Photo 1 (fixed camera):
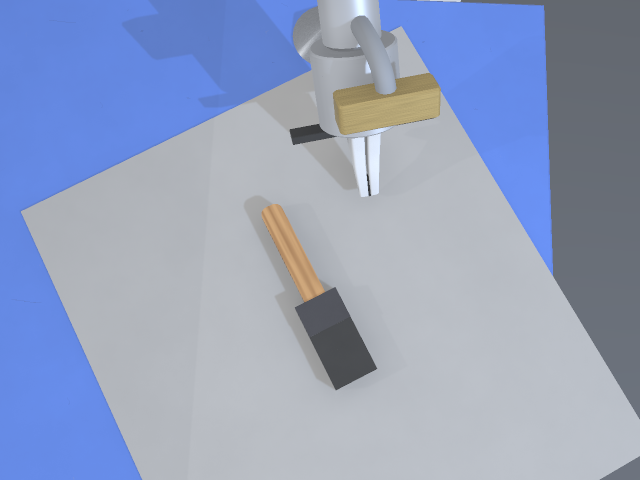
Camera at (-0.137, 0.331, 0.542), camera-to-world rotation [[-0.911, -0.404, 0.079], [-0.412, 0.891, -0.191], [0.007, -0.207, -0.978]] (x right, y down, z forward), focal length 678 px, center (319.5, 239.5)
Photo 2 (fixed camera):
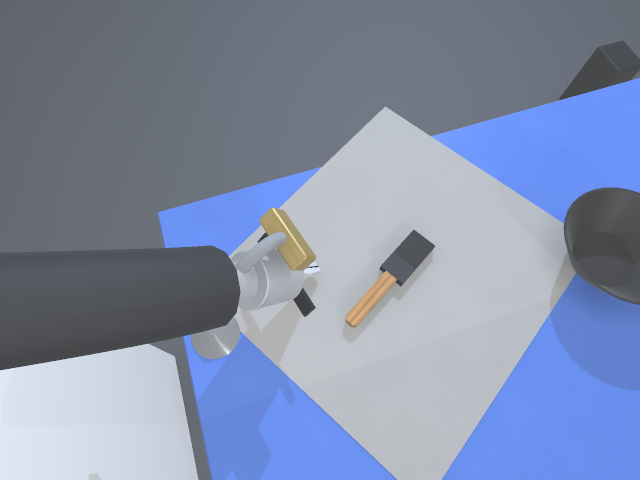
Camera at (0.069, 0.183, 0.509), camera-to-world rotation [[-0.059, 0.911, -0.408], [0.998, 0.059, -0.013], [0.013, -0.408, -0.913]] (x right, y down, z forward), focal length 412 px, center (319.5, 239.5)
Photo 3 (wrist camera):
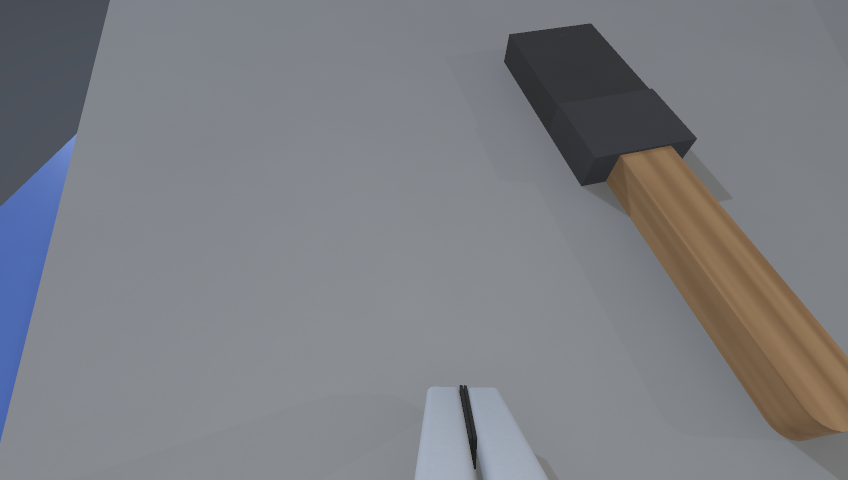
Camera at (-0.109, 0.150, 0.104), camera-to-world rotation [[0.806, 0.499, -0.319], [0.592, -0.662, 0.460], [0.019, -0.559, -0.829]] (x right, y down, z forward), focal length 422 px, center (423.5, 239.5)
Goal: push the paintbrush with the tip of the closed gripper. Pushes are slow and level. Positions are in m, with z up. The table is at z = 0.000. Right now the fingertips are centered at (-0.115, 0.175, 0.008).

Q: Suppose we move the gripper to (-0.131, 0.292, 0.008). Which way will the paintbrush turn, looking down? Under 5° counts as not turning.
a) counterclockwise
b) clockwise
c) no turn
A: b
